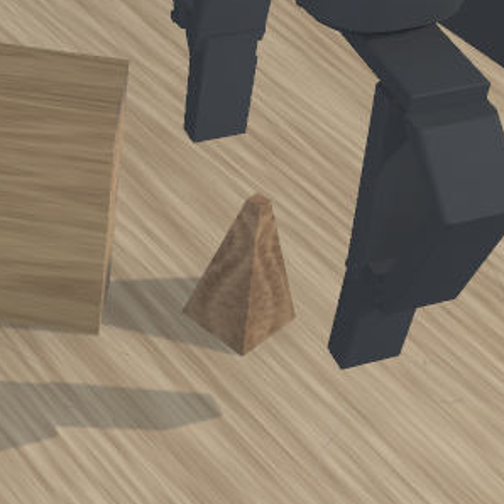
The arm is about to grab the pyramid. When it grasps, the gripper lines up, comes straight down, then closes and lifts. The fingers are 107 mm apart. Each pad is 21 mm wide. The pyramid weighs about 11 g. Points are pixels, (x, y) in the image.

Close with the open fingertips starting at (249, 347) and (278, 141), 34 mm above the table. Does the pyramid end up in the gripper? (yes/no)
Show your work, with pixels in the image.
Way in: clear.
The fingers overlap it by 19 mm from their tips.
Width at the pads: 19 mm
Once gripped, the pads press on it about 15° from head-on.
Weight: about 11 g
Center of mass: (244, 281), 1 mm horizontally from the middle of where it's gripped
The pads can hold that.
Answer: yes
